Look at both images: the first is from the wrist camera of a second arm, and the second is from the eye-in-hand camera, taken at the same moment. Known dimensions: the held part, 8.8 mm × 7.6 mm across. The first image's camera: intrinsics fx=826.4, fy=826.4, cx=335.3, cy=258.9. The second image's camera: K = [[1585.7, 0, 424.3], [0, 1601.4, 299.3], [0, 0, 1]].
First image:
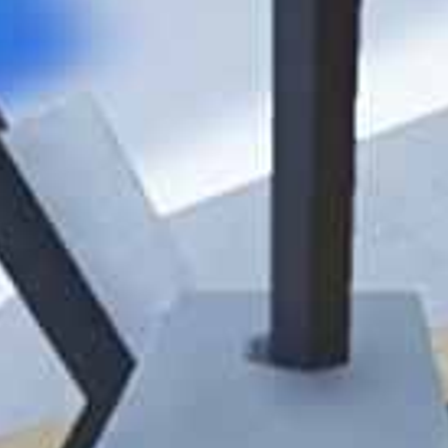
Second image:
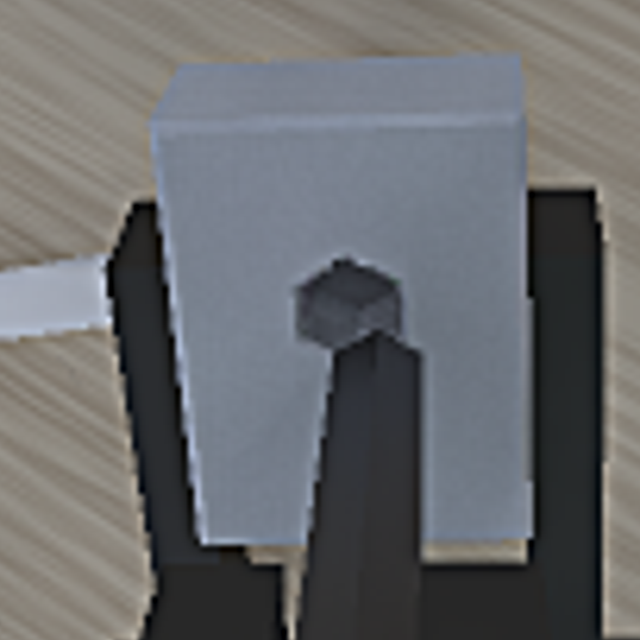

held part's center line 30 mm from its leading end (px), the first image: [317, 38]
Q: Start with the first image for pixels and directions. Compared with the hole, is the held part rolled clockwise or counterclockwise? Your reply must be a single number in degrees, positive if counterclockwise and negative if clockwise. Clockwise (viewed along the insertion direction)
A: -2
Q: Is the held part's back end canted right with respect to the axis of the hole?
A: yes
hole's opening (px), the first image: [290, 348]
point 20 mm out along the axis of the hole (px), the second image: [331, 435]
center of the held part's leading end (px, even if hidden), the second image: [379, 374]
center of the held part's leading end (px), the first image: [310, 357]
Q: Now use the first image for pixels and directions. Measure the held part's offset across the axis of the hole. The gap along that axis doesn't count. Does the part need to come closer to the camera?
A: No.
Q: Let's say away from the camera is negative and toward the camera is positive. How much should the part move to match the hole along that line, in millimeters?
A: -5 mm
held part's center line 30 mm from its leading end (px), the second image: [365, 564]
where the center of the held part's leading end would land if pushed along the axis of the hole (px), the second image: [380, 366]
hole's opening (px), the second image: [350, 313]
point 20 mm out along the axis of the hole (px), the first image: [287, 158]
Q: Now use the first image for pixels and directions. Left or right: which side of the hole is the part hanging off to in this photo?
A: right
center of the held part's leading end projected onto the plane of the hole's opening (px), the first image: [310, 370]
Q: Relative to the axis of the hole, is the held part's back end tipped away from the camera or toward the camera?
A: away
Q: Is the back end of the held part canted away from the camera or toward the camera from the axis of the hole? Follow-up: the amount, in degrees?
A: away, 3 degrees
